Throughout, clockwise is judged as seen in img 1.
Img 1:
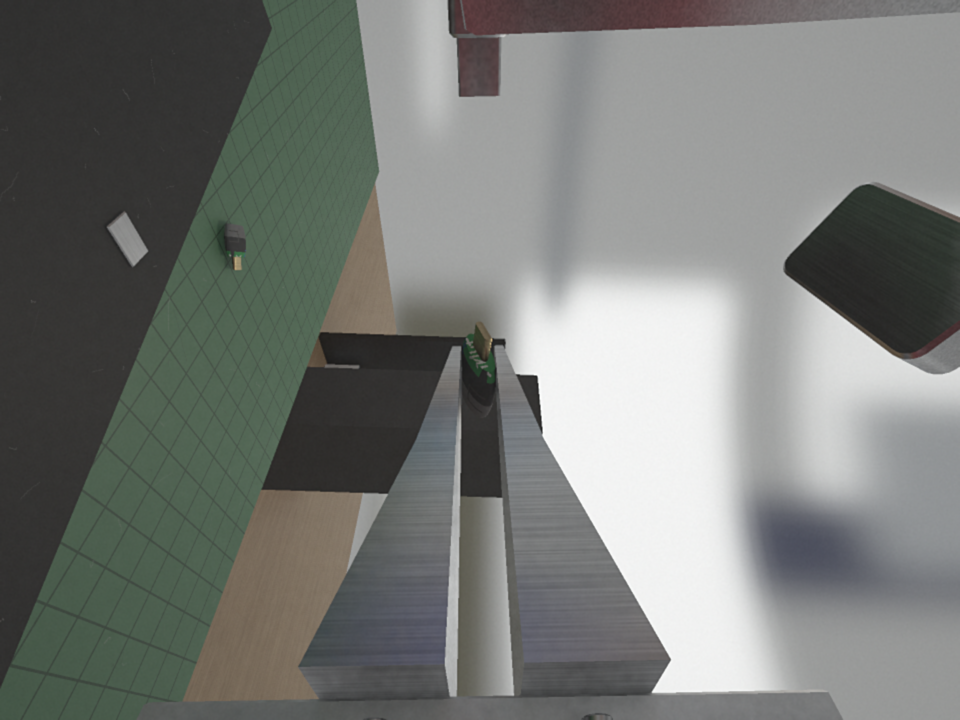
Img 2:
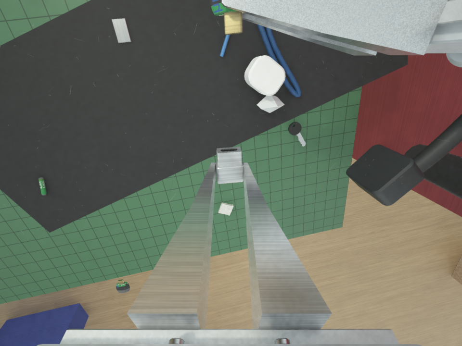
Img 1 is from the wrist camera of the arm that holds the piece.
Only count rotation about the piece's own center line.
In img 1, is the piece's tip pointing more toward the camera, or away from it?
Toward

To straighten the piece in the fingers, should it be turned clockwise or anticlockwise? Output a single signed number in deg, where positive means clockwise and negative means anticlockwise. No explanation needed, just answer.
+21
